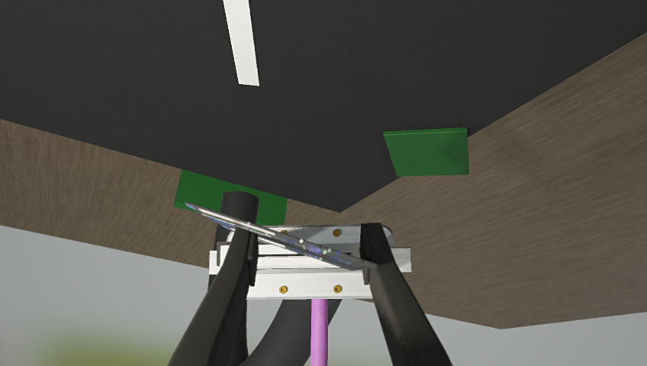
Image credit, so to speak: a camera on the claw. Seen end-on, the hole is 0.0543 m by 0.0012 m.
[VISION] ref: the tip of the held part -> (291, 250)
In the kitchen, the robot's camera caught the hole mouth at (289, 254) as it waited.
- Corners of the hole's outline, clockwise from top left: (231, 254), (348, 252), (348, 255), (231, 257)
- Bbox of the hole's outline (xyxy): [231, 252, 348, 257]
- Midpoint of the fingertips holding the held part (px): (309, 237)
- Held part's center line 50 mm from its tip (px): (286, 242)
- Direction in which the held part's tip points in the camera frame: [-0.03, 0.18, 0.98]
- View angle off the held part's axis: 3°
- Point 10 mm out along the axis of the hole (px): (285, 253)
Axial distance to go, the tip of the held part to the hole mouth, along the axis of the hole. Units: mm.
Hard to tell when looking along the axis: probably 0 to 19 mm. A look from the side would help.
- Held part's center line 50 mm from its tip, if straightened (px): (268, 240)
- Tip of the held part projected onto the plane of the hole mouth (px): (293, 251)
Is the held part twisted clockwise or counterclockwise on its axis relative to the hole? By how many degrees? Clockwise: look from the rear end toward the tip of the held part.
Clockwise, 19°
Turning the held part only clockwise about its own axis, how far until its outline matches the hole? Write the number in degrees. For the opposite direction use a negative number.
-19
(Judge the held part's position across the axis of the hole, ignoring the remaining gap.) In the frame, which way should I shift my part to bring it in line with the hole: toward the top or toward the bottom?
bottom
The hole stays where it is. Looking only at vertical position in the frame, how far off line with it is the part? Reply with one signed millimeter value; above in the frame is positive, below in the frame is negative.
+2 mm
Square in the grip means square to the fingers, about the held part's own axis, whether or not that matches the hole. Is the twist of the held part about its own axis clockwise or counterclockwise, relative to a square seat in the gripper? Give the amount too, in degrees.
Clockwise, 19°
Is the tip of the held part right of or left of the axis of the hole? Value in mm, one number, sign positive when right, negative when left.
+2
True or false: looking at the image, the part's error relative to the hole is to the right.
True
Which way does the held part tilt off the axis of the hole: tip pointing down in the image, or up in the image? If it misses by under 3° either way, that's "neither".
neither
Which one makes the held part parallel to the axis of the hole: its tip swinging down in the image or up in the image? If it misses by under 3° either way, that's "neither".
neither
